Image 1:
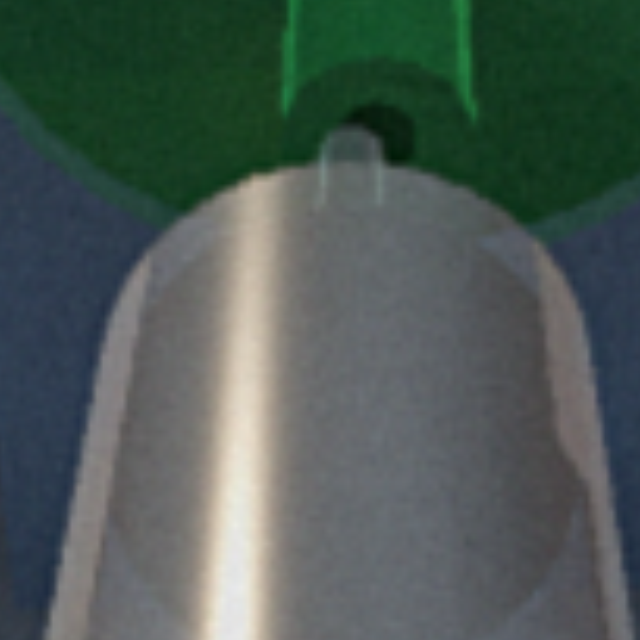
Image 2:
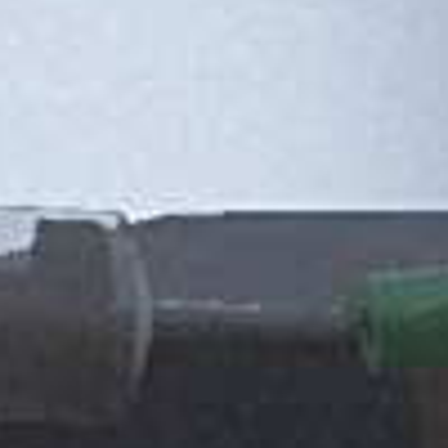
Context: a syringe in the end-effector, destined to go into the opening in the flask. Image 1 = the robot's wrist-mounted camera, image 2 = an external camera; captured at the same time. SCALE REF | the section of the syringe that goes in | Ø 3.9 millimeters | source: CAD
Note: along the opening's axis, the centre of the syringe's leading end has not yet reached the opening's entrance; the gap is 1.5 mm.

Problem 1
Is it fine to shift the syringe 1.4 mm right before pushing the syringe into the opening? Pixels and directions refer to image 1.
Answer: No. Swing the syringe's rear end 9° away from the camera, pivoting on its tip. Then make that move, and slide it straight in.
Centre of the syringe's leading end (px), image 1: [351, 153]
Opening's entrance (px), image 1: [377, 138]
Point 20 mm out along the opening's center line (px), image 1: [377, 376]
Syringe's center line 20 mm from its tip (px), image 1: [347, 339]
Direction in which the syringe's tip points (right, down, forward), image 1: [-0.06, -0.32, 0.95]
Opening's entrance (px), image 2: [368, 326]
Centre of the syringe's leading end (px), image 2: [350, 325]
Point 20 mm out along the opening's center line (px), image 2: [178, 350]
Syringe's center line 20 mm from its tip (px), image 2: [159, 319]
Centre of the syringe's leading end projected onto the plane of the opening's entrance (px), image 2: [365, 323]
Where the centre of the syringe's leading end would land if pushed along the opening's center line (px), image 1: [351, 137]
